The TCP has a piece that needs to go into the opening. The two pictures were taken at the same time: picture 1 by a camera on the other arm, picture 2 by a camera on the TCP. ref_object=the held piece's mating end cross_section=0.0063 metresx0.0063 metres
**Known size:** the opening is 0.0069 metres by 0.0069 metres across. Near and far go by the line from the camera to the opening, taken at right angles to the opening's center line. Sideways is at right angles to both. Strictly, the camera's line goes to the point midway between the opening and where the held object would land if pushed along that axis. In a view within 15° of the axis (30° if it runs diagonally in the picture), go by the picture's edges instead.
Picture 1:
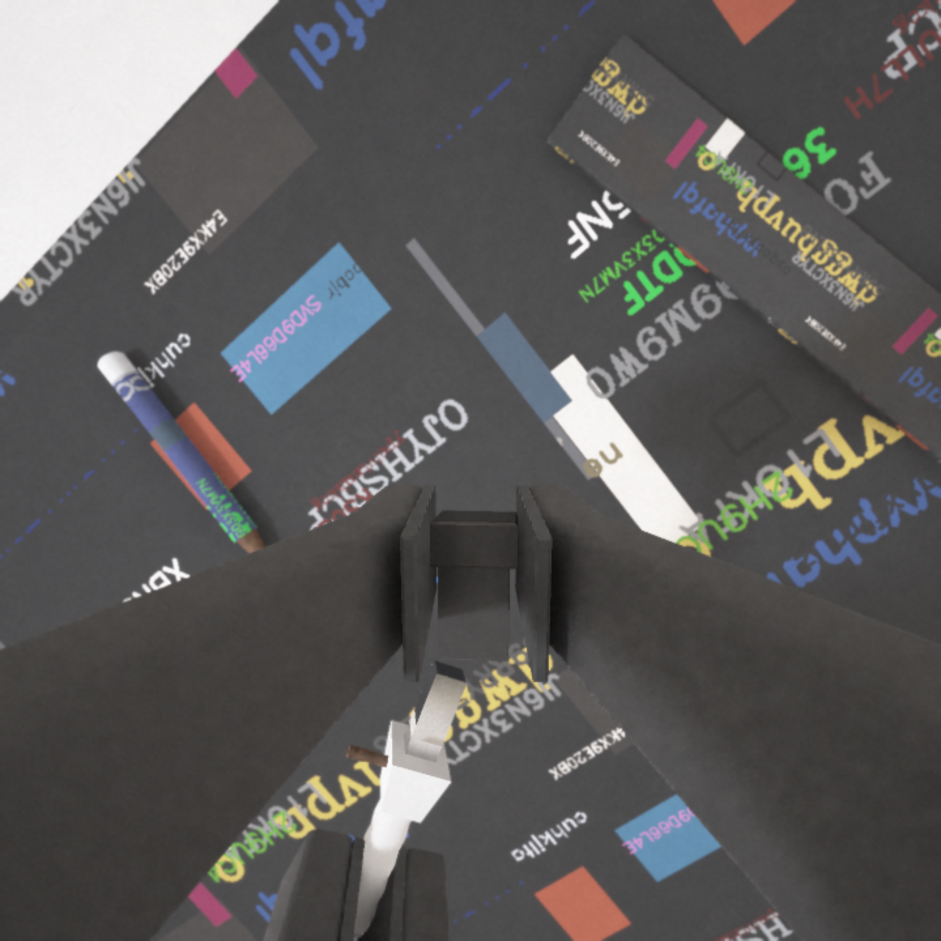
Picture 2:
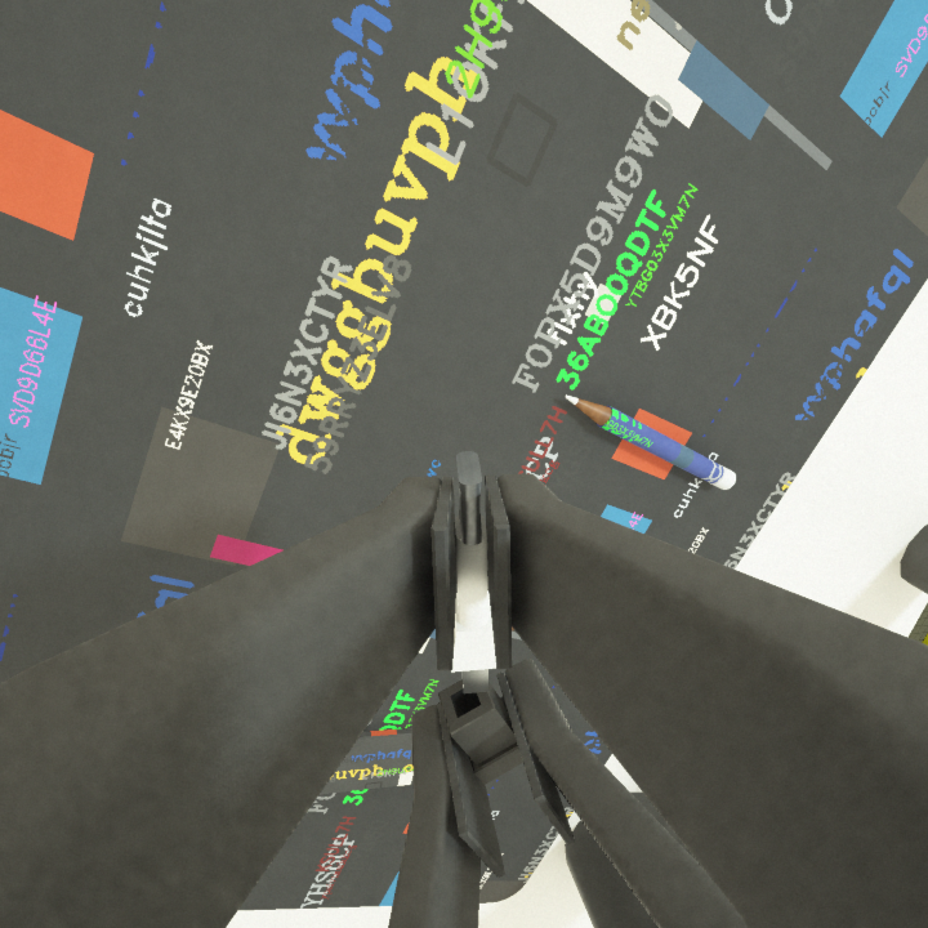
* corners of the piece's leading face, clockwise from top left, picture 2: (461, 672), (486, 670), (488, 692), (463, 694)

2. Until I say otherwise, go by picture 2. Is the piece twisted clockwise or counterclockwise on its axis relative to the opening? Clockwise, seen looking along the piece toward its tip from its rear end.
clockwise

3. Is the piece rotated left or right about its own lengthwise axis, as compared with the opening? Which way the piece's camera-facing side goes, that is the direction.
left
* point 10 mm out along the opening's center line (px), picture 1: (474, 697)
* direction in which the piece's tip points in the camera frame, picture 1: [0.37, -0.93, -0.02]
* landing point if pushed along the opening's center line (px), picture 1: (450, 647)
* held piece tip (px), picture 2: (475, 682)
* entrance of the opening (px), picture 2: (465, 700)

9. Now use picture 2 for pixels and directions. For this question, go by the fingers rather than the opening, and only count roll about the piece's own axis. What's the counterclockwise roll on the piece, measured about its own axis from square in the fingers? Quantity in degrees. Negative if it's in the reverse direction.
+4
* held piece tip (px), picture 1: (450, 671)
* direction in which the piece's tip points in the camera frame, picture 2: [0.02, 0.81, 0.58]
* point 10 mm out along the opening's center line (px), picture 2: (449, 680)

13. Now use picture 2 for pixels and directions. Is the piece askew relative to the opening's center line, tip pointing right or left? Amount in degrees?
left, 19°

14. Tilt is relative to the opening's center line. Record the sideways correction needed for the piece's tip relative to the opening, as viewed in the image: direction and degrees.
Right, 19°
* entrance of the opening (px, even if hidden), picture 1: (475, 647)
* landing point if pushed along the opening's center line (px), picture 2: (482, 691)
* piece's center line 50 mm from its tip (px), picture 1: (358, 902)

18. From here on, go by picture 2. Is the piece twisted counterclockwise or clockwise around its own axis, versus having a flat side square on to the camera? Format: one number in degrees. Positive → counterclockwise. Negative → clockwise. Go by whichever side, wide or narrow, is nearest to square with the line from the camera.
+4
